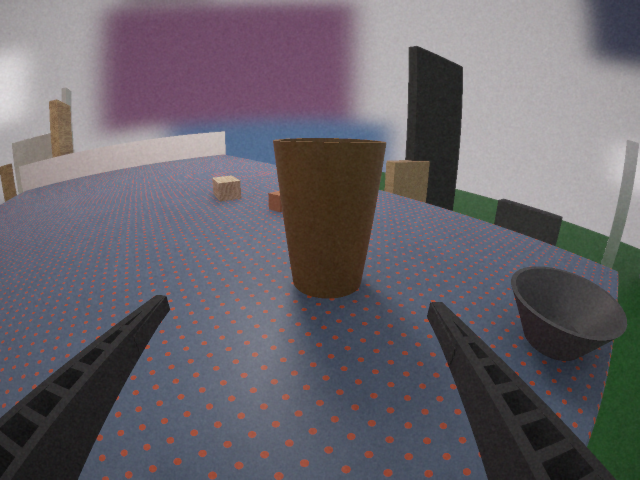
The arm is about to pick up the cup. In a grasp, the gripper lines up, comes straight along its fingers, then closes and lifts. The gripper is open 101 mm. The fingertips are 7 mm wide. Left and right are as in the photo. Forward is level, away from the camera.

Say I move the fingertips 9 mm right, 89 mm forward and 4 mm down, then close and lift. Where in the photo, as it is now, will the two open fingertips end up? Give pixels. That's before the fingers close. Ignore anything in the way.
(241, 233) and (396, 235)

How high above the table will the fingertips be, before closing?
47 mm

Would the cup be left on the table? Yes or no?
Yes

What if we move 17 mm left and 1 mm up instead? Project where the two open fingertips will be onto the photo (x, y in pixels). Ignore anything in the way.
(133, 296) and (384, 308)

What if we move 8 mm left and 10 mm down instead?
(157, 319) and (403, 330)

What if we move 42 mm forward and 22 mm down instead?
(209, 294) and (396, 298)
